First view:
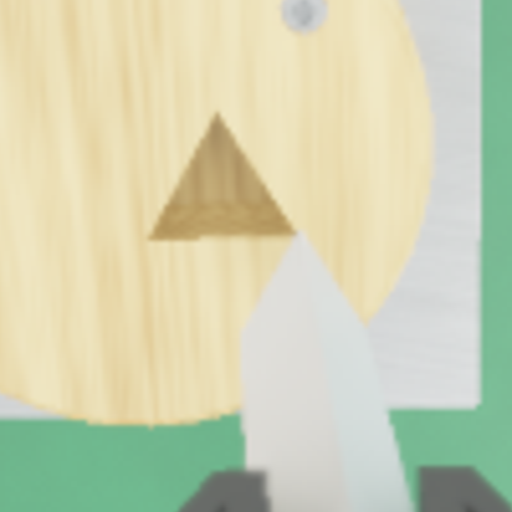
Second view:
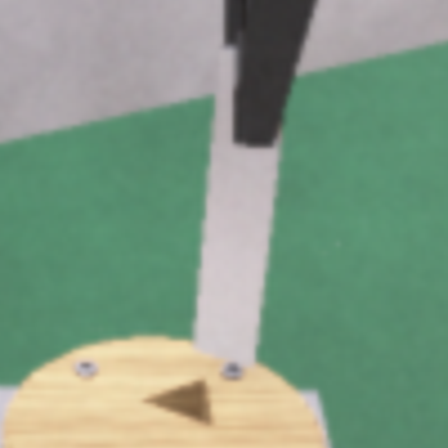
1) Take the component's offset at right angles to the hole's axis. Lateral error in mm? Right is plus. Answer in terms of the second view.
7 mm

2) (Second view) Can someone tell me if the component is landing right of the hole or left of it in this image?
It's landing right of it.

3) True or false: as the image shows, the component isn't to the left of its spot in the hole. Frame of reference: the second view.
True

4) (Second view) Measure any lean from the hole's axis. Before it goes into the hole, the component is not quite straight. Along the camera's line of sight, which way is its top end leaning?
Away from the camera

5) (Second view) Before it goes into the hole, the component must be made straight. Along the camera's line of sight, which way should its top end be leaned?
Toward the camera

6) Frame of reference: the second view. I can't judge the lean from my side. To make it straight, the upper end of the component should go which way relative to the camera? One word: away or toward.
toward

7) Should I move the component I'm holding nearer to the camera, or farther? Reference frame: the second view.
I should move it nearer.
